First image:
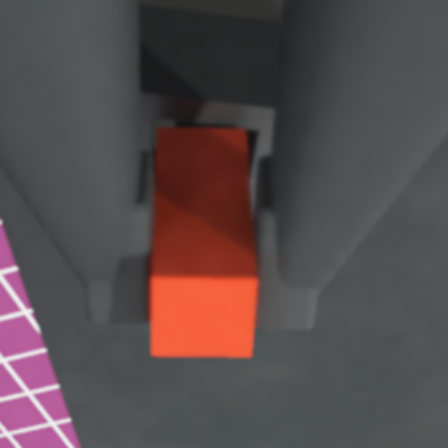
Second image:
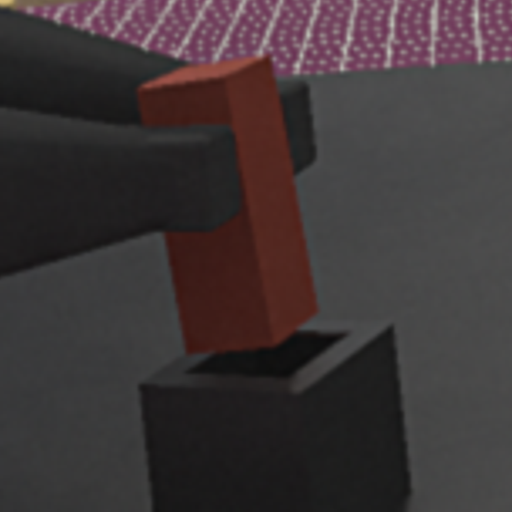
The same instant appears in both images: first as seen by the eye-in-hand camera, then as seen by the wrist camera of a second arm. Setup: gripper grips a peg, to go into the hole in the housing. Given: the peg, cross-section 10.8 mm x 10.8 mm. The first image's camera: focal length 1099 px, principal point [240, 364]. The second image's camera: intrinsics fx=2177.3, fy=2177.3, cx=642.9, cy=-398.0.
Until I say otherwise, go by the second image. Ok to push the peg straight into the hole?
No. Swing the peg's rear end 4° to the right and 4° nearer to the camera, pivoting on its tip. Roll it 5° clockwise, as seen from its rear end. Shift the peg 1.4 mm to the right and 0.9 mm nearer to the camera. Then guide it straight in.
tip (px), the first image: [200, 166]
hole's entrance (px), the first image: [199, 166]
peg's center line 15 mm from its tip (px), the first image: [201, 238]
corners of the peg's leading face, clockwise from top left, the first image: [156, 127], [245, 129], [241, 202], [157, 201]
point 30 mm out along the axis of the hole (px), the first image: [193, 342]
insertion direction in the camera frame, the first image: [0.00, -0.75, 0.66]
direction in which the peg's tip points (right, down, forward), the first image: [-0.04, -0.69, 0.73]
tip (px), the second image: [253, 333]
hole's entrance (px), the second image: [268, 352]
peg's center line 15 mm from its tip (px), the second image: [228, 196]
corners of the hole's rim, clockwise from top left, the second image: [189, 371], [251, 329], [346, 333], [287, 376]
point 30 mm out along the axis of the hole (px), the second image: [238, 78]
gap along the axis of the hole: 2.0 mm
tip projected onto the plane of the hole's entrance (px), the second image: [255, 352]
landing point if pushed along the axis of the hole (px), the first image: [200, 155]
